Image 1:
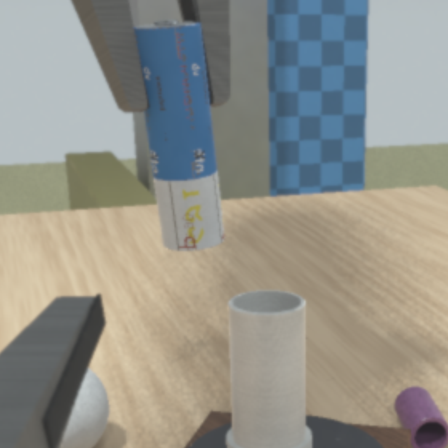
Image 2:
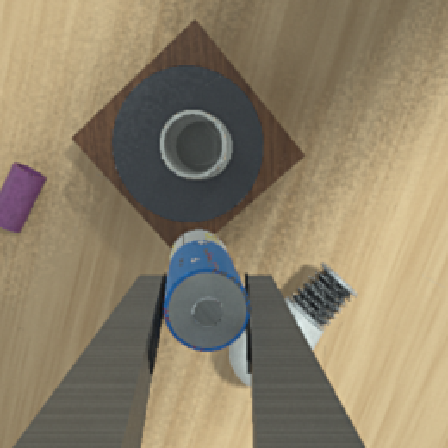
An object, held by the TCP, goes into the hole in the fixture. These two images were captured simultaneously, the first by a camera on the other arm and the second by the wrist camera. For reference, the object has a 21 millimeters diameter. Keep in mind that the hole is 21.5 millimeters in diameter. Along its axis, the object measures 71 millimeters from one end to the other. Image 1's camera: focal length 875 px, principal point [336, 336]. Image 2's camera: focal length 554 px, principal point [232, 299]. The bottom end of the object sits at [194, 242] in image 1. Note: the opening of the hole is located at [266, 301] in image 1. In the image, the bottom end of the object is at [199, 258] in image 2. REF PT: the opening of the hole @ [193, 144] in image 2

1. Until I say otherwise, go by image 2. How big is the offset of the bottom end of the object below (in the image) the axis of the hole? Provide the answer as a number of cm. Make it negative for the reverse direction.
4.0
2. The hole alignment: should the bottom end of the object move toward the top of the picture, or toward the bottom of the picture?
Up
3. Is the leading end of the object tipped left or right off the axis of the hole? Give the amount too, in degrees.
5.0° left
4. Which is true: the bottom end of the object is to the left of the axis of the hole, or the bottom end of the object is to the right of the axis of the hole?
Right
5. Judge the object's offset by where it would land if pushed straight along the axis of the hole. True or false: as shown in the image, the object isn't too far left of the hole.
True
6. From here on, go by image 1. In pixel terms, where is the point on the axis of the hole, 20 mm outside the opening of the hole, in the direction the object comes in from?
[265, 239]
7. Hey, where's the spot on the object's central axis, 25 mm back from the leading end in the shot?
[184, 169]
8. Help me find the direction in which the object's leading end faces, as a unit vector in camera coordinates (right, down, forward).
[0.06, 0.91, 0.40]
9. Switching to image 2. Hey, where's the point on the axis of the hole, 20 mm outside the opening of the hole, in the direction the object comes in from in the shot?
[188, 143]
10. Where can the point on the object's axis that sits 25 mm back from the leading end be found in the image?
[201, 272]
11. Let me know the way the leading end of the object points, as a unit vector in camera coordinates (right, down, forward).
[-0.09, -0.25, 0.96]
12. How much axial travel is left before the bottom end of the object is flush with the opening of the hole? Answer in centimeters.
1.1 cm
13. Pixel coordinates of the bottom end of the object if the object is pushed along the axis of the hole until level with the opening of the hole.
[200, 253]
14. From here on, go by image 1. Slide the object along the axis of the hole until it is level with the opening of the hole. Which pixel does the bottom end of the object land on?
[195, 273]
